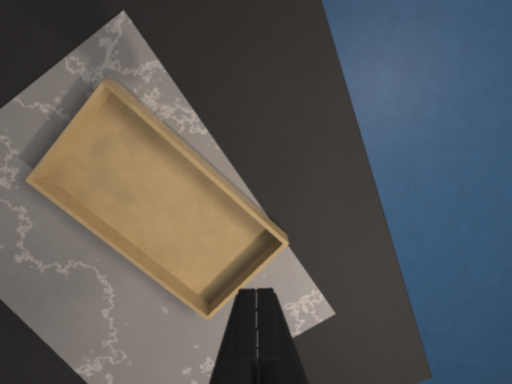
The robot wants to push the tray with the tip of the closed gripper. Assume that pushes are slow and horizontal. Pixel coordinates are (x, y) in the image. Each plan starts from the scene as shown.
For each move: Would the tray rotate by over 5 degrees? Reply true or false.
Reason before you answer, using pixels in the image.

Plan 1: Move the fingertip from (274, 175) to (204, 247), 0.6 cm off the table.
Center of mass: (166, 207)
Looking along the push, its line passes 5.2 cm left of the center of mass.
Pushing on the left turns it clockwise.
Answer: true

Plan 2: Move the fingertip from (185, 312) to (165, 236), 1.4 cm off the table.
Center of mass: (166, 207)
Looking along the push, its line passes 0.5 cm left of the center of mass.
The fingertip meets that side 53° from head-on, so it slides along it, and the force ends up right of the center of mass.
That turns it counterclockwise.
Answer: true

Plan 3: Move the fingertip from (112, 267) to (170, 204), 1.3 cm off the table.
Center of mass: (166, 207)
The line of the push goes through the center of mass.
That leaves almost no lever to turn it.
Answer: false

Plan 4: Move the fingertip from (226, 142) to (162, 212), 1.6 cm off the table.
Center of mass: (166, 207)
The line of the push goes through the center of mass.
That leaves almost no lever to turn it.
Answer: false

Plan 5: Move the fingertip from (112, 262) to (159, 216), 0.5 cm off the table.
Center of mass: (166, 207)
Looking along the push, its line passes 0.2 cm right of the center of mass.
That leaves almost no lever to turn it.
Answer: false
